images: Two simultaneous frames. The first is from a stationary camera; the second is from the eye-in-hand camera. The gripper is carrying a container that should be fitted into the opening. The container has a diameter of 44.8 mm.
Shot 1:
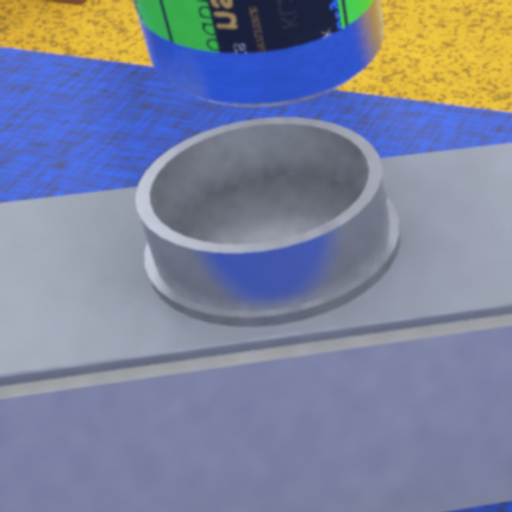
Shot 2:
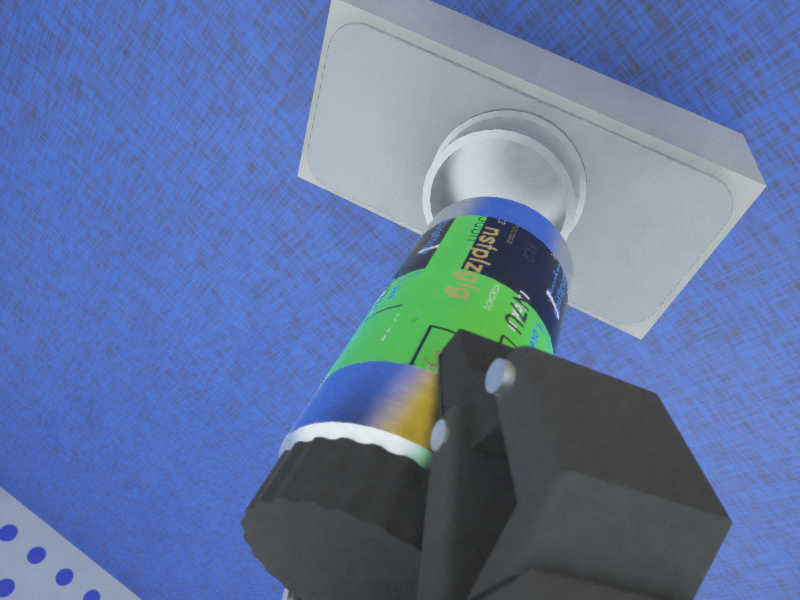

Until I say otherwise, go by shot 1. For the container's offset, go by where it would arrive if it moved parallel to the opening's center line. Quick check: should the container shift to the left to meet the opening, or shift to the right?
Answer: It should shift to the left.
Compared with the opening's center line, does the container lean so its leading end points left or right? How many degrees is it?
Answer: 0°
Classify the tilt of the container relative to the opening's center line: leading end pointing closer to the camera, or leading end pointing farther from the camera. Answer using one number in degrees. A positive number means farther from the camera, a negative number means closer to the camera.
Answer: +5
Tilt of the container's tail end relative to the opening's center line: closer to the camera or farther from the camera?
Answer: Closer
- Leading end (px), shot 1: (270, 46)
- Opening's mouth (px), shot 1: (260, 179)
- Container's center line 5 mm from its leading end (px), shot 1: (265, 24)
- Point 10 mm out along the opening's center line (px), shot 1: (251, 139)
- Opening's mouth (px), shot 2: (495, 207)
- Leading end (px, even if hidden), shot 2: (494, 263)
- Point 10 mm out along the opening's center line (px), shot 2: (488, 219)
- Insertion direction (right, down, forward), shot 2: [0.35, -0.53, 0.77]
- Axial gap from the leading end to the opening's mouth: 31 mm
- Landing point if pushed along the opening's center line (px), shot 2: (514, 220)
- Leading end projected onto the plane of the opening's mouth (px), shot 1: (297, 178)
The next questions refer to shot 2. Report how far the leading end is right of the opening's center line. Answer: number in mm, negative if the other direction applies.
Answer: +8
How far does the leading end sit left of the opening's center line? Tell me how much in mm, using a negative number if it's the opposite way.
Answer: -8
